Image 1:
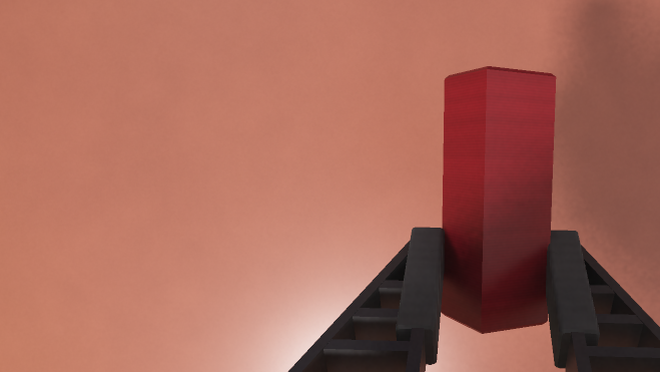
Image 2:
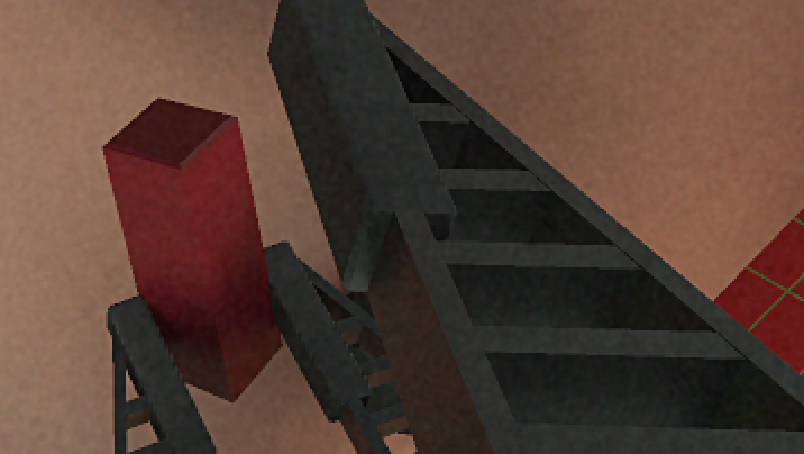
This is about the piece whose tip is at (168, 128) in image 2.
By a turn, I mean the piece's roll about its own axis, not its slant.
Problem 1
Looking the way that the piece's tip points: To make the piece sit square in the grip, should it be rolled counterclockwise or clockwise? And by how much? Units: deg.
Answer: 32 deg counterclockwise
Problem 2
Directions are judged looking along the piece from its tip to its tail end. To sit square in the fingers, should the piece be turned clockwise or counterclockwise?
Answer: Clockwise
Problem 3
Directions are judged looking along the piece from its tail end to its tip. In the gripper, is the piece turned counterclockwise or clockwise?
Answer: Clockwise
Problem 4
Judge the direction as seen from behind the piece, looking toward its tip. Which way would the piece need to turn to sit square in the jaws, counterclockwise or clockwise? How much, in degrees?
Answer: 32 deg counterclockwise
